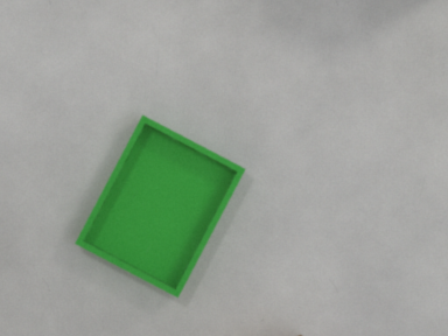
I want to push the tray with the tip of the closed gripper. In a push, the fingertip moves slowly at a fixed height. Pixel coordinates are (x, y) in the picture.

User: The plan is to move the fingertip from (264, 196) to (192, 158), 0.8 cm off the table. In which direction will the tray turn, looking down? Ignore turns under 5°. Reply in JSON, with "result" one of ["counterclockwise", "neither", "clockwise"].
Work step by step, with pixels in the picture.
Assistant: In the picture, it goes mostly left.
The center of mass is at (160, 206).
The push's line passes above the center of mass.
Pushing left, above the center of mass, turns it counterclockwise.
Answer: {"result": "counterclockwise"}
